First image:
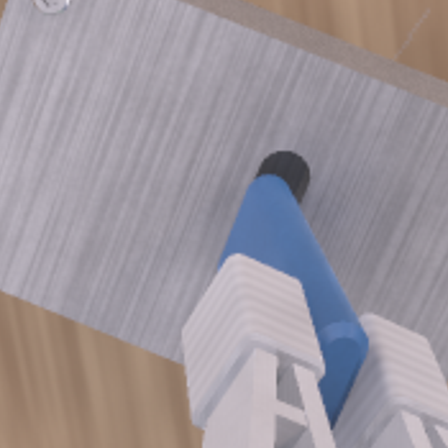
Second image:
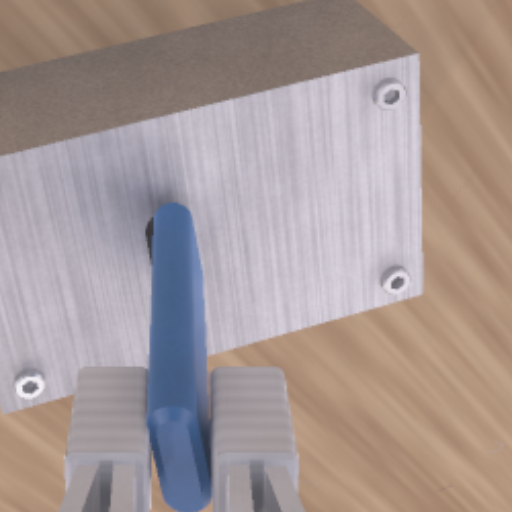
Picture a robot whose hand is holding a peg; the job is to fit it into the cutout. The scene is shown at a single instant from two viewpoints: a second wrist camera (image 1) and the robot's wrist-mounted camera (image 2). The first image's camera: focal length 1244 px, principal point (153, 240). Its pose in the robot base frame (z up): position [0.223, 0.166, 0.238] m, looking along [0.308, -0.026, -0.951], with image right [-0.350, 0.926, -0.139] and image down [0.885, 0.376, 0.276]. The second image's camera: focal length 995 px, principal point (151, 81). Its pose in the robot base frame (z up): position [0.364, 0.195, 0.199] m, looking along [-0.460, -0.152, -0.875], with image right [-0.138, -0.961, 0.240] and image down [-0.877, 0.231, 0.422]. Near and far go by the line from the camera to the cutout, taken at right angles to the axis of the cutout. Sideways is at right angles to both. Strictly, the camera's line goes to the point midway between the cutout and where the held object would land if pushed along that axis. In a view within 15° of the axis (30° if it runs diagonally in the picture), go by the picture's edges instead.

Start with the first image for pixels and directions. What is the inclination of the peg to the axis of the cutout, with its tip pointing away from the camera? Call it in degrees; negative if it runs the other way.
-5
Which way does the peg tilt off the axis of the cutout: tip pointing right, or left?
left
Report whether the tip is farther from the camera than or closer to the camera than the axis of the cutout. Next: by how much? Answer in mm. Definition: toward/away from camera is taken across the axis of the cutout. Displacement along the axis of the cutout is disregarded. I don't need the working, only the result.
farther, 2.5 mm
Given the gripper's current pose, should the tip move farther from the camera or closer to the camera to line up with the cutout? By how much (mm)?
closer, 2.5 mm
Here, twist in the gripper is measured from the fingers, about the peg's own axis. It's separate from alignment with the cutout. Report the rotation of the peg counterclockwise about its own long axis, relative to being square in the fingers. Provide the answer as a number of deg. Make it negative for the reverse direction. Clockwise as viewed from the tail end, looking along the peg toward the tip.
9
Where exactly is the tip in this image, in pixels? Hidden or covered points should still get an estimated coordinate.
(251, 228)
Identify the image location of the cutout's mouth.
(268, 212)
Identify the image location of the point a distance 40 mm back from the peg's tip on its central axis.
(312, 374)
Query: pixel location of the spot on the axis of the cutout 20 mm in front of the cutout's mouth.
(260, 254)
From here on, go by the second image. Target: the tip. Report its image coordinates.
(178, 244)
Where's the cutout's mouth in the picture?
(171, 257)
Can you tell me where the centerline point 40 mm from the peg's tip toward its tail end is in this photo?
(180, 435)
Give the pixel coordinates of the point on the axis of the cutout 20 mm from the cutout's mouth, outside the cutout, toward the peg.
(208, 338)
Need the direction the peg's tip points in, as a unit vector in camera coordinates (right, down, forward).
[0.02, -0.43, 0.90]
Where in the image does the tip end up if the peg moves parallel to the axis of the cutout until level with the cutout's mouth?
(177, 241)
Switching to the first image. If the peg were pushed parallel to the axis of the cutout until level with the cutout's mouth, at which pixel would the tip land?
(252, 227)
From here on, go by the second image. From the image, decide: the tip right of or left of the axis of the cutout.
right
